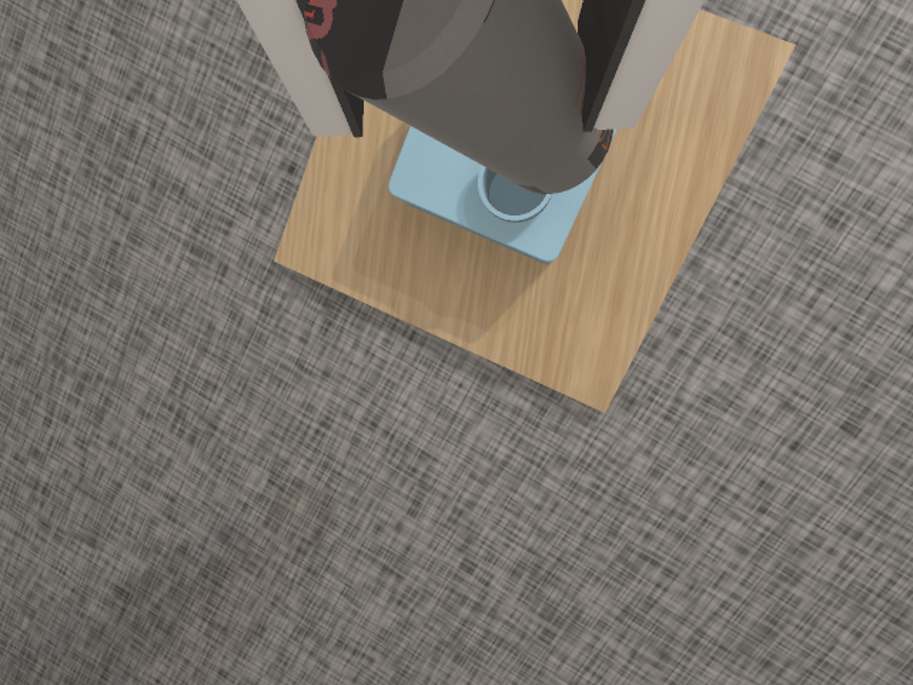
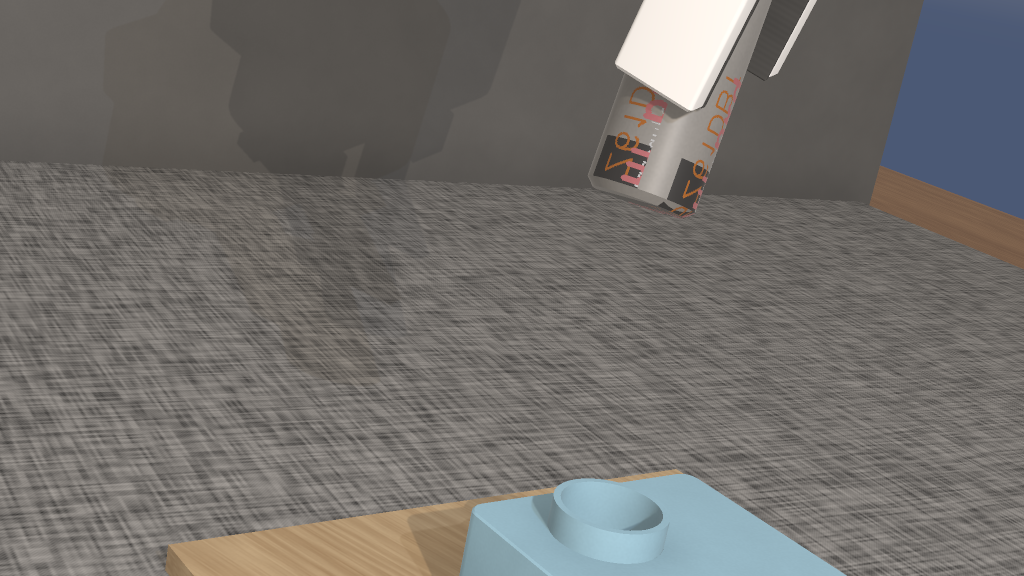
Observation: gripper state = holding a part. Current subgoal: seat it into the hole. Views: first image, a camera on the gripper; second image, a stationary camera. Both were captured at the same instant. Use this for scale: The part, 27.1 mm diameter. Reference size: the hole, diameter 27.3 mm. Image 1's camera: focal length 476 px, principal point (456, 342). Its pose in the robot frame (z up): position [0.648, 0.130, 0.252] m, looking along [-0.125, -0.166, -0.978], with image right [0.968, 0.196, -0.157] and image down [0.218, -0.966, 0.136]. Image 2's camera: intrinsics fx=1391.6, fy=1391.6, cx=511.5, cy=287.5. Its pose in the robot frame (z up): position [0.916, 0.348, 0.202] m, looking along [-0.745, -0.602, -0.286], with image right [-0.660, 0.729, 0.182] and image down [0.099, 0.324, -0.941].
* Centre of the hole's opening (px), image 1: (515, 181)
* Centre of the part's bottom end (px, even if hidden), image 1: (555, 136)
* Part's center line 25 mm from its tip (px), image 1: (520, 100)
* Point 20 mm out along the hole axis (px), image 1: (513, 170)
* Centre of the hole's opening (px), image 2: (611, 505)
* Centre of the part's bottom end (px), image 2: (638, 202)
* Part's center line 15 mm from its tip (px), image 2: (659, 143)
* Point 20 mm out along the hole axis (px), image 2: (627, 435)
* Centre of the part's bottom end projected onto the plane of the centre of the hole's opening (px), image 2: (571, 511)
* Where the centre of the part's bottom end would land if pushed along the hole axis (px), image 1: (546, 194)

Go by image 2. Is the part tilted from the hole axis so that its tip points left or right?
Left

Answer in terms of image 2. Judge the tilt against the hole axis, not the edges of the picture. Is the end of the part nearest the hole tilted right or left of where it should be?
left

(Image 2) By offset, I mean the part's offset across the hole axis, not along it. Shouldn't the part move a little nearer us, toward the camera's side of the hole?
No

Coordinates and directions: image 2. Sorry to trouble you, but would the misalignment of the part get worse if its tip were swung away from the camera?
No

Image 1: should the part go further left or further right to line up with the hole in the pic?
further left
